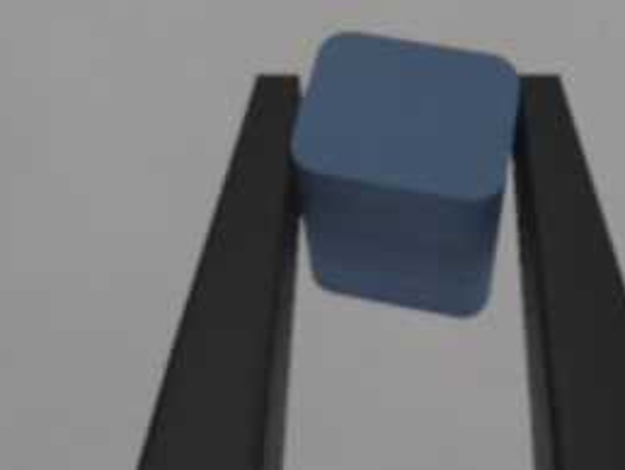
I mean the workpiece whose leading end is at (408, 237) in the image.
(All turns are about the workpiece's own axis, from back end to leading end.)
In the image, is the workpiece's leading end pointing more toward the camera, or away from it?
Away

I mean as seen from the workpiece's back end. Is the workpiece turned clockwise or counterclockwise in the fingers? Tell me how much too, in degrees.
Clockwise, 11.2°
